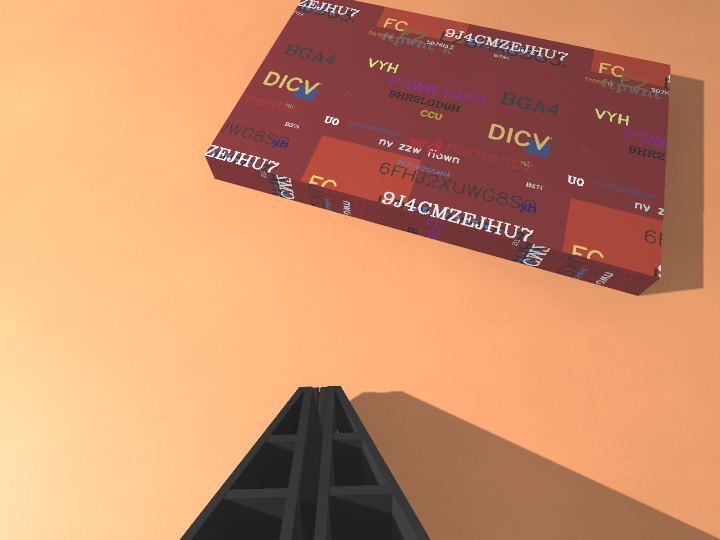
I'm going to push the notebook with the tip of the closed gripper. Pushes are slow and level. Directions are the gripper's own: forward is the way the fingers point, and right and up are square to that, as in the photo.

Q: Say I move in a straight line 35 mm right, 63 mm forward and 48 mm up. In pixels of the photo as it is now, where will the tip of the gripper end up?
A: [428, 164]

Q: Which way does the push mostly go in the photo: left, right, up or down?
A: up

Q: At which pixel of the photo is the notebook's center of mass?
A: [447, 120]

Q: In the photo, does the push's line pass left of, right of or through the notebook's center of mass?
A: Through it

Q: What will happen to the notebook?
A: It slides along with almost no turn.

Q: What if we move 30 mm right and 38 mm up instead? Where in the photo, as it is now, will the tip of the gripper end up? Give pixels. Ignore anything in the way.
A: [444, 270]
